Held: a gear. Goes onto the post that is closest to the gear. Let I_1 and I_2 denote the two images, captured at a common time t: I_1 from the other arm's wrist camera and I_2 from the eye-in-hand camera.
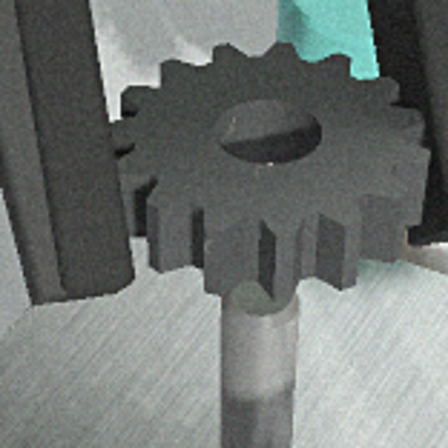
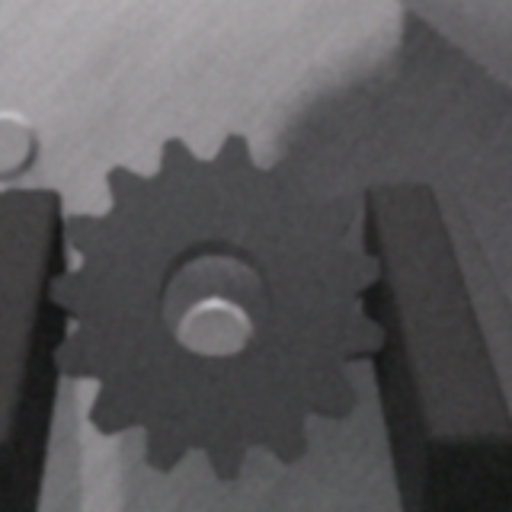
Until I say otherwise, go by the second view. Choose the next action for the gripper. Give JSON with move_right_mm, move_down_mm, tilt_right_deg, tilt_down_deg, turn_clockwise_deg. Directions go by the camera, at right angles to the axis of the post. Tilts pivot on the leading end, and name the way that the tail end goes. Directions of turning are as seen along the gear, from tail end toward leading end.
{"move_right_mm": -0.1, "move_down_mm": 1.0, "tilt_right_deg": 0, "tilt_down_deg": 0, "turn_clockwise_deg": 0}
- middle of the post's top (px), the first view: (260, 295)
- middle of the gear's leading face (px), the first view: (265, 195)
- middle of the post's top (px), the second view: (215, 338)
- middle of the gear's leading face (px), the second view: (216, 309)
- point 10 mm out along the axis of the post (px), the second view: (215, 326)
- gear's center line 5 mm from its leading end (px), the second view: (215, 301)
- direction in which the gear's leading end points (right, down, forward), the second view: [0.03, 0.42, 0.91]
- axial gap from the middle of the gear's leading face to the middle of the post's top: 0.016 m
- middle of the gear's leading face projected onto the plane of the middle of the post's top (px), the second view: (216, 329)
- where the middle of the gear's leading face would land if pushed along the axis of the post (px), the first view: (261, 301)
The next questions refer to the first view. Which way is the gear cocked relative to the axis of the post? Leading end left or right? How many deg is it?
0°
